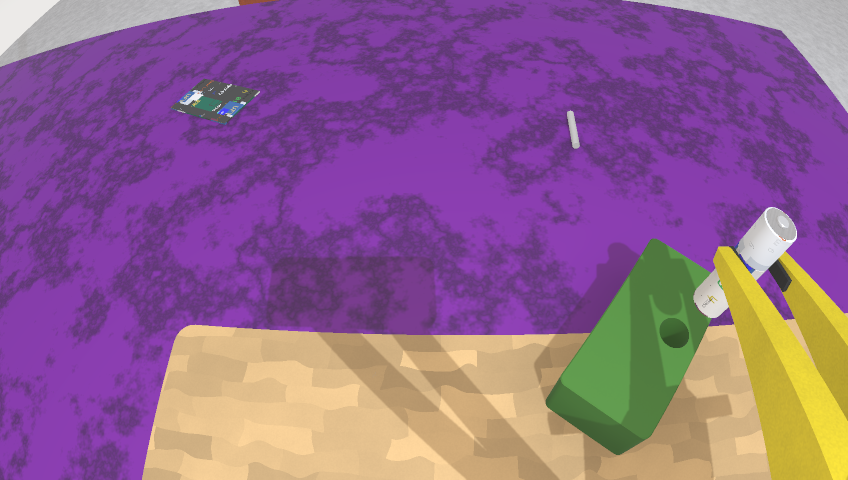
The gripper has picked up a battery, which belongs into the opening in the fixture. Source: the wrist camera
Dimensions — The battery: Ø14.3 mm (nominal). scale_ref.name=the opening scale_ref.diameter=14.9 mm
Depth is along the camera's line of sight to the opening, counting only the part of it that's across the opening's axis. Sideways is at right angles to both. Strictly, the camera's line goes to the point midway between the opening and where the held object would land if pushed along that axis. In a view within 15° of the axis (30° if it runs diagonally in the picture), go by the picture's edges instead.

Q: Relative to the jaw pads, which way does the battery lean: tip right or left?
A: Left

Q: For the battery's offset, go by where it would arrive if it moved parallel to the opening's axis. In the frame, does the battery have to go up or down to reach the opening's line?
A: It has to go up in the frame.

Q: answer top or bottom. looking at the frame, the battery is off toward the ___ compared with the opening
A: bottom

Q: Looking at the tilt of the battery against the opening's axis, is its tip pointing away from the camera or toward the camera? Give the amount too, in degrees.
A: Toward, 5°

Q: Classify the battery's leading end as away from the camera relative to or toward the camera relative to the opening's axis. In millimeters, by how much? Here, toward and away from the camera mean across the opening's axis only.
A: Away, 2 mm

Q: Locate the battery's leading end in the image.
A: (707, 302)

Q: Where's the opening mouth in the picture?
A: (674, 332)

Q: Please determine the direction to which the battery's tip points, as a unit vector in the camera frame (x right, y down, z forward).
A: [-0.06, 0.59, 0.80]

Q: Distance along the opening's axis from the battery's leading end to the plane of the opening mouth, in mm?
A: 27 mm

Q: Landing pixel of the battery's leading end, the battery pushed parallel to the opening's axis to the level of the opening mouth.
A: (680, 332)
